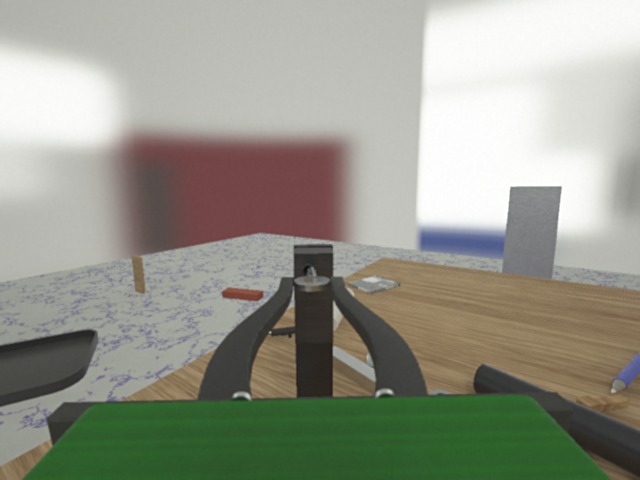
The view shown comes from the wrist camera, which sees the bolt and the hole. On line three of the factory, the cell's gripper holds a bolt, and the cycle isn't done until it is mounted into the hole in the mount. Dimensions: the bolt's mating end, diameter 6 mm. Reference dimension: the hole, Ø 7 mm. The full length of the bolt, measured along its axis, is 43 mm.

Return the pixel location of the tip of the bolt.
(311, 270)
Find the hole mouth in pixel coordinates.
(308, 270)
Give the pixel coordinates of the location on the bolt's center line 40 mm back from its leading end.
(312, 286)
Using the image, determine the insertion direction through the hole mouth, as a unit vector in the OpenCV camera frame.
[-0.02, -0.15, 0.99]
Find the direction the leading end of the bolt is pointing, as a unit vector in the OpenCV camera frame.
[-0.03, -0.09, 1.00]
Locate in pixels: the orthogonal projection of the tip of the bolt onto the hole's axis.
(308, 270)
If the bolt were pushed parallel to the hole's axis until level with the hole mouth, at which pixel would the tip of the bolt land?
(311, 270)
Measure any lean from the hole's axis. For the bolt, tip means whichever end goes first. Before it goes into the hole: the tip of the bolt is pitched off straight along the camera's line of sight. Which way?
Away from the lens
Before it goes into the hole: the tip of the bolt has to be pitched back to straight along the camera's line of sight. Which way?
Toward the lens
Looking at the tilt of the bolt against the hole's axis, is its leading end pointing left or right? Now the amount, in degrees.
0 degrees
